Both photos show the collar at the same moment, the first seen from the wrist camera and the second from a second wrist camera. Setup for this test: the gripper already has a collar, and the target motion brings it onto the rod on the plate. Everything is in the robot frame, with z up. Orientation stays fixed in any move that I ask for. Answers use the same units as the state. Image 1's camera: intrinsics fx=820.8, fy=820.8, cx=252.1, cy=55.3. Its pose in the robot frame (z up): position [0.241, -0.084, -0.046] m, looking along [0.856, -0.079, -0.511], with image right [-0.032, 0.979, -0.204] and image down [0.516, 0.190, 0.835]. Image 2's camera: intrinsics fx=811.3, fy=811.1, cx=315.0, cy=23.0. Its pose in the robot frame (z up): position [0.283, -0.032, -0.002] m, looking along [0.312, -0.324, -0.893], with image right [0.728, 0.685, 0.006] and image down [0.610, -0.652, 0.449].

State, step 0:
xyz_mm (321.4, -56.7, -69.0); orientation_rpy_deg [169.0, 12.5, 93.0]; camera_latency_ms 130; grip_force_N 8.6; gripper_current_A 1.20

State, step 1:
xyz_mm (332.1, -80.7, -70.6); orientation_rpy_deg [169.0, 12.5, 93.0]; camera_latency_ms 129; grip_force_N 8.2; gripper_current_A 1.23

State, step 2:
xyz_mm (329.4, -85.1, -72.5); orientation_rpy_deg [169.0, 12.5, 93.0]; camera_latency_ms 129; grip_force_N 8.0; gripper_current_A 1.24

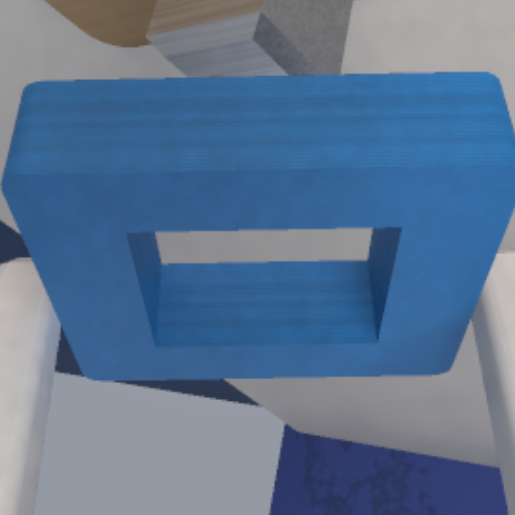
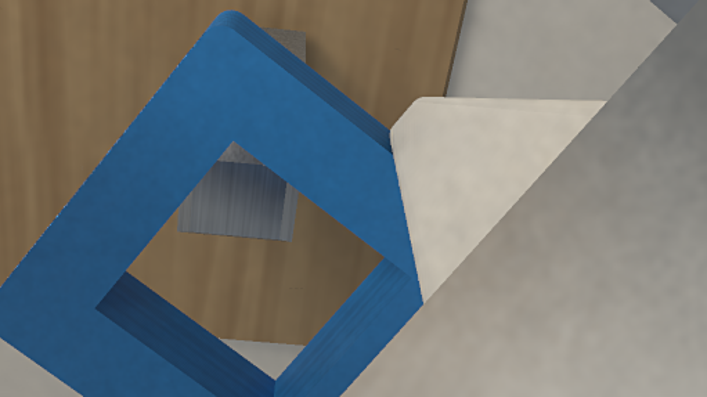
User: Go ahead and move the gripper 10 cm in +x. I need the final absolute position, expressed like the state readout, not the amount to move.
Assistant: (429.4, -85.1, -72.5)
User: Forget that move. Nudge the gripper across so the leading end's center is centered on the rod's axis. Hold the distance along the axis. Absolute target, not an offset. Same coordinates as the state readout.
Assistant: (329.6, -91.2, -72.5)
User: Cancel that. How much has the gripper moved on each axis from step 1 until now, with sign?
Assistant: (-2.7, -4.4, -1.9)
